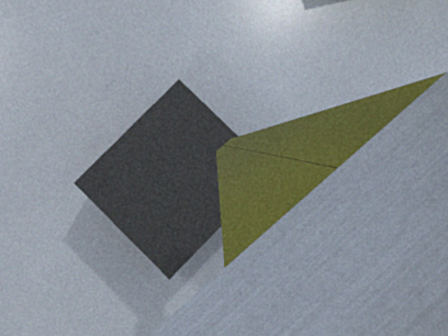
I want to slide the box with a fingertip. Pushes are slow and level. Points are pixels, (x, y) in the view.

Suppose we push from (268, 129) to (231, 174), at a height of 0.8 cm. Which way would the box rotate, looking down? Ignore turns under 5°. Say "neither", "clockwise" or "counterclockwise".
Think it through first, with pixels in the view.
In the view, it goes mostly down.
The center of mass is at (174, 180).
The push's line passes right of the center of mass.
Pushing down, right of the center of mass, turns it clockwise.
Answer: clockwise
